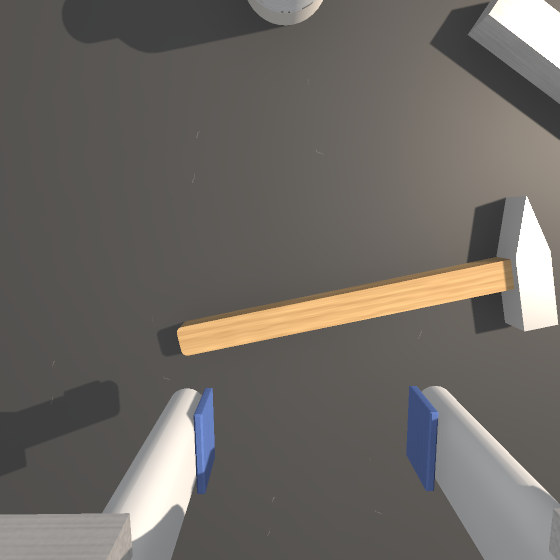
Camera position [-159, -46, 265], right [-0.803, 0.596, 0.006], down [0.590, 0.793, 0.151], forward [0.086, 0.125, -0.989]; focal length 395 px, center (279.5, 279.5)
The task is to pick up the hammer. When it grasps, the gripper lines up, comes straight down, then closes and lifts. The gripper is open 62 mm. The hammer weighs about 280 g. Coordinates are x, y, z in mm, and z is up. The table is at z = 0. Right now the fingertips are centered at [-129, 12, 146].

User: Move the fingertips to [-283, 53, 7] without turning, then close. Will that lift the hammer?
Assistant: Yes.
